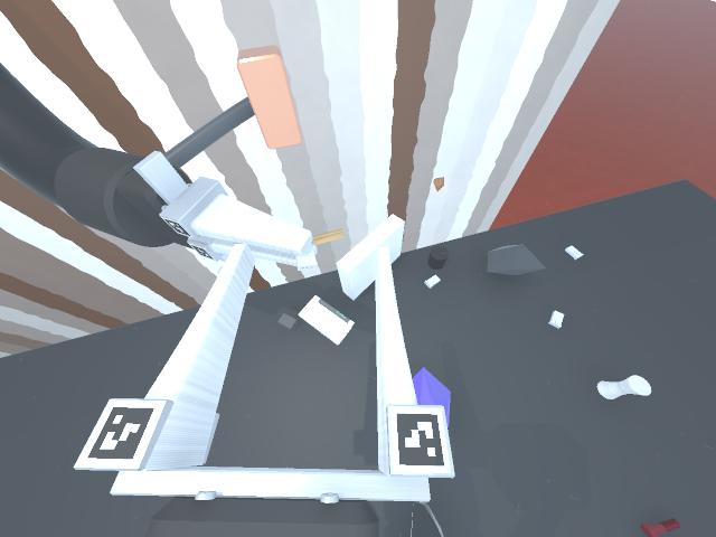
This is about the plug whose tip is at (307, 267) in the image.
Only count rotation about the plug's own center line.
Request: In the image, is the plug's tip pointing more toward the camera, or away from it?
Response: toward
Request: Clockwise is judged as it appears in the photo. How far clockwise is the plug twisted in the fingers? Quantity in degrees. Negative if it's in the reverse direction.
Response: 18
